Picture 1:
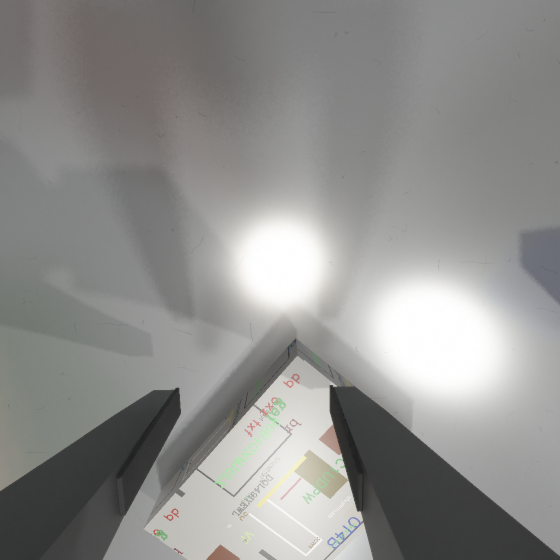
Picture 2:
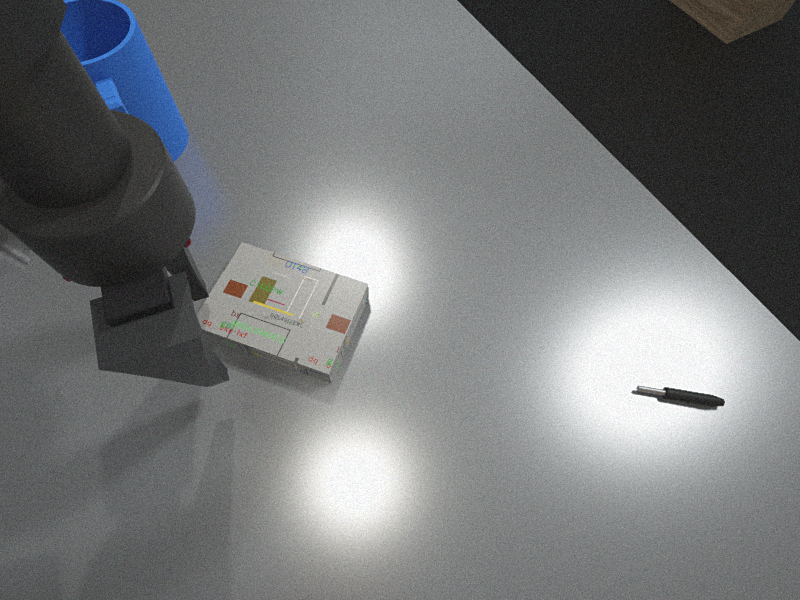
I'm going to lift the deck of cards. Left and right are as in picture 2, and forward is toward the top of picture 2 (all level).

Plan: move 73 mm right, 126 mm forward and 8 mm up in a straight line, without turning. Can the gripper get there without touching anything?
Yes
